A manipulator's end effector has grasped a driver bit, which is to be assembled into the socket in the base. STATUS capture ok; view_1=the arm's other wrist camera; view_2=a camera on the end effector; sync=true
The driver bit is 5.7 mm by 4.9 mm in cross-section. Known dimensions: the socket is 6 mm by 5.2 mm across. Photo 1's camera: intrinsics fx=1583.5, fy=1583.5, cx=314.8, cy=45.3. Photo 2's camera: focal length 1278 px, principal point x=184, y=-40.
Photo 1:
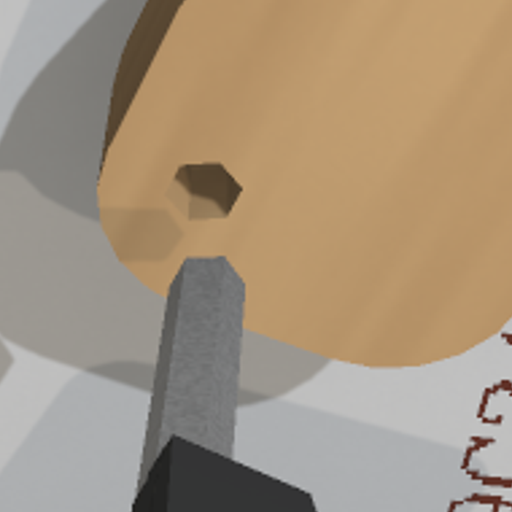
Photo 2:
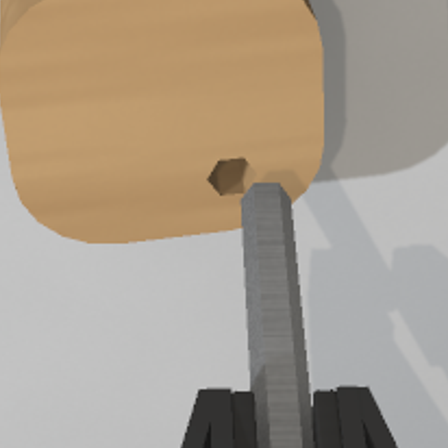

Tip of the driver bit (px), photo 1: x=207, y=283
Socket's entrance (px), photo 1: x=203, y=191
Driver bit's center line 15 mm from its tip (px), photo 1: x=193, y=404
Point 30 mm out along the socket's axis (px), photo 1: x=187, y=485
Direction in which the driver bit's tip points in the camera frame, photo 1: [0.00, -0.39, 0.92]
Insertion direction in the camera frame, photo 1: [-0.03, -0.51, 0.86]
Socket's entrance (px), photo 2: x=232, y=176
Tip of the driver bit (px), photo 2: x=265, y=197
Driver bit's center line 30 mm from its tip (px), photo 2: x=282, y=422
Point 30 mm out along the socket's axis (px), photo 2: x=274, y=365
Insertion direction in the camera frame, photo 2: [-0.10, -0.47, 0.88]
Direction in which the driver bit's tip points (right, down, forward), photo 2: [0.00, -0.55, 0.84]
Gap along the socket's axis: 6.7 mm
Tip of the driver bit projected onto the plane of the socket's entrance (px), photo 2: x=256, y=161
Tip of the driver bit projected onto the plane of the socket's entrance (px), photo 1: x=210, y=228
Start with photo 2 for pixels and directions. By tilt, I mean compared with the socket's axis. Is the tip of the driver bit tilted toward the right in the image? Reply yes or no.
yes
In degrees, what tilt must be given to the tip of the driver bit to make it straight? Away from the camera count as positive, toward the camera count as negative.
+4°
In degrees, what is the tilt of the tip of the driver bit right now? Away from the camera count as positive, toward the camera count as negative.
-4°
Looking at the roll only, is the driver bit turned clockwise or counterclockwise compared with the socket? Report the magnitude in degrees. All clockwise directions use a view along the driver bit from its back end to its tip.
Clockwise, 2°
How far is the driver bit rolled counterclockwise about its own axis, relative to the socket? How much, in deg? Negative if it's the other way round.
-2
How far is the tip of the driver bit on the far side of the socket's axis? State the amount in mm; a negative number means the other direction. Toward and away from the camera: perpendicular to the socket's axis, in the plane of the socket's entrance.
-1.4
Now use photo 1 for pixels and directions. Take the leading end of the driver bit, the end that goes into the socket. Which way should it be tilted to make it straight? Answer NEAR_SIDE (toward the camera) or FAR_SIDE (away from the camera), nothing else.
NEAR_SIDE
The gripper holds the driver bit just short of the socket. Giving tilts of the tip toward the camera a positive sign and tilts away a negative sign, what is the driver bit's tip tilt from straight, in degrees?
-8°
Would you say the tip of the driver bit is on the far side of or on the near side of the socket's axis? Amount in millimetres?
Far side, 3.5 mm
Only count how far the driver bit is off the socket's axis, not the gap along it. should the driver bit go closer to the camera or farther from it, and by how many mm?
closer to the camera, 3.5 mm
